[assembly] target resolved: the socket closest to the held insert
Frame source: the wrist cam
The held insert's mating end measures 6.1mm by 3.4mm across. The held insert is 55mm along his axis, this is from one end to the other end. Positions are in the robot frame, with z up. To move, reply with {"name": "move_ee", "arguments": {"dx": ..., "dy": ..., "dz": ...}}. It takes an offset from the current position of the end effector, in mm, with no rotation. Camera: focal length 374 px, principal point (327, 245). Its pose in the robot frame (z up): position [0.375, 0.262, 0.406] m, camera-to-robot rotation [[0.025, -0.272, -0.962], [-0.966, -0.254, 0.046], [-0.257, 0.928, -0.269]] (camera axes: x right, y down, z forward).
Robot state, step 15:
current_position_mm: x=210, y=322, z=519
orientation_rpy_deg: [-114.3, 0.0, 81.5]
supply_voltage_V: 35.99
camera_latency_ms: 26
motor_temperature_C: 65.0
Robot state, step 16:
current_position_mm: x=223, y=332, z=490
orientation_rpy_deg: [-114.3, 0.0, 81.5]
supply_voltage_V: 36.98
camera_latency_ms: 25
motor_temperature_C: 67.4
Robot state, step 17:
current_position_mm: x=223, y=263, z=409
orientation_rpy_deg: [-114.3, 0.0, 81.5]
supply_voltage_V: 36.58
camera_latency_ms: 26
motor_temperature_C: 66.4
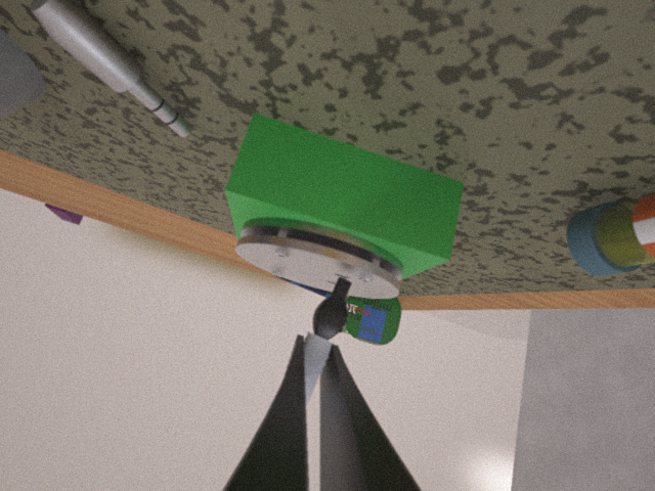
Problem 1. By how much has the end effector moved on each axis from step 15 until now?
x=13, y=-59, z=-110
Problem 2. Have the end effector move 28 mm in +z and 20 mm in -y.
{"name": "move_ee", "arguments": {"dx": 0, "dy": -20, "dz": 28}}
